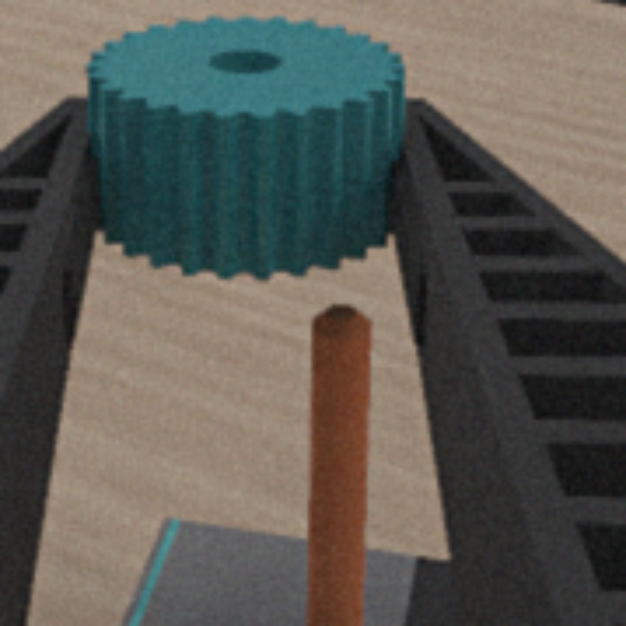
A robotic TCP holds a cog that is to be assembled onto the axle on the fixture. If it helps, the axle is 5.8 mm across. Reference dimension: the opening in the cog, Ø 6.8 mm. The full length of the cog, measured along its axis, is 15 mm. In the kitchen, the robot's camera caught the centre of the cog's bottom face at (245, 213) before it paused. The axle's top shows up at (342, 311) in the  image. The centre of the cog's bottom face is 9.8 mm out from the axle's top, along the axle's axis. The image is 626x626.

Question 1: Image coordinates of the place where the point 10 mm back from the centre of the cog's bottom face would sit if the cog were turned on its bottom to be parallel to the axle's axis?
(245, 116)

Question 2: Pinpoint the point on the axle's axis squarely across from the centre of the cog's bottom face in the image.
(344, 221)

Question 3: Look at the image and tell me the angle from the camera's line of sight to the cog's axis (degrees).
66

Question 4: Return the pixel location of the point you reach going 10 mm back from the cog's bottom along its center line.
(245, 114)

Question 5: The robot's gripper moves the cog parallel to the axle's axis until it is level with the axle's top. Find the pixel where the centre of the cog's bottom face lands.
(245, 302)

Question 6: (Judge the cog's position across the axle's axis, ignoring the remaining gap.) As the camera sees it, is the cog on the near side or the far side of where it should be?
the far side

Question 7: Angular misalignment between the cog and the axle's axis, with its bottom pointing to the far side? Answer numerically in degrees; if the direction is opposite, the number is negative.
-4

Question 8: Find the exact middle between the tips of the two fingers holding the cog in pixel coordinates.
(244, 126)
